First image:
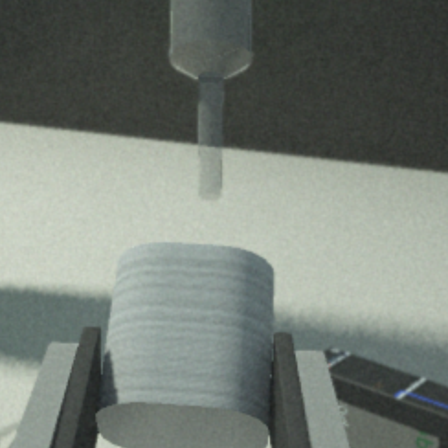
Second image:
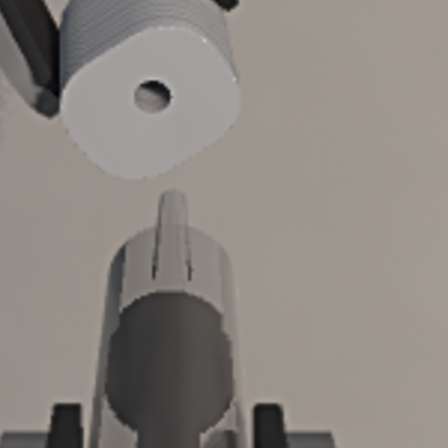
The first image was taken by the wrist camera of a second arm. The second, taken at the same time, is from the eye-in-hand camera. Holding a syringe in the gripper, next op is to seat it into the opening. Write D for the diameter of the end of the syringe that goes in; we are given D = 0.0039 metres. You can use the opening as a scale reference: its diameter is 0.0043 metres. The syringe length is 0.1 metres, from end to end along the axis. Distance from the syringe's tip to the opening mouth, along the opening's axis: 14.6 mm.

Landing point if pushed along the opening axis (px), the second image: (165,132)
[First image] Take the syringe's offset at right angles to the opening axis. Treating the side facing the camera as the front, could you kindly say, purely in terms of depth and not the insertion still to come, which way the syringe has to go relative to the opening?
Toward the front
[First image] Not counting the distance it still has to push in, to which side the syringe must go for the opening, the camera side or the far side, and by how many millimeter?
To the camera side, 4.7 mm.
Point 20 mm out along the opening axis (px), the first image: (202,144)
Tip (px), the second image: (173,202)
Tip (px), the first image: (210,197)
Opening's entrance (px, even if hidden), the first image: (190,273)
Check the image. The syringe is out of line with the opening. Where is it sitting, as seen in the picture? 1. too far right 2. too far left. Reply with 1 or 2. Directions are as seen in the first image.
1
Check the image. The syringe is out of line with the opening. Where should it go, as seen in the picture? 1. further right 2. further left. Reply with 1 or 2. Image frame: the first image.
2
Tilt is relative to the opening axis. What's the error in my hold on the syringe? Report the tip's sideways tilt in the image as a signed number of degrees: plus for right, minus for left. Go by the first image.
4°
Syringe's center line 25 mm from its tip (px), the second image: (171,298)
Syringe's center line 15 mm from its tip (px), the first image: (210,100)
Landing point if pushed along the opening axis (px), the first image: (202,291)
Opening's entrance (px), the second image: (152,96)
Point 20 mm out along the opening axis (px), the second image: (162,192)
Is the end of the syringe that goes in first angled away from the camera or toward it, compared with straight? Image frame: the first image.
away
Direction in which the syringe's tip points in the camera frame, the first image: [-0.01, 0.91, -0.42]
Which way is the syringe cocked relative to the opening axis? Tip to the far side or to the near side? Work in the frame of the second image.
Far side
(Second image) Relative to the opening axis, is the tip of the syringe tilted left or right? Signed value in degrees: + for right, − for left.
3
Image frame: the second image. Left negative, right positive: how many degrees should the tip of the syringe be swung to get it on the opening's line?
-3°
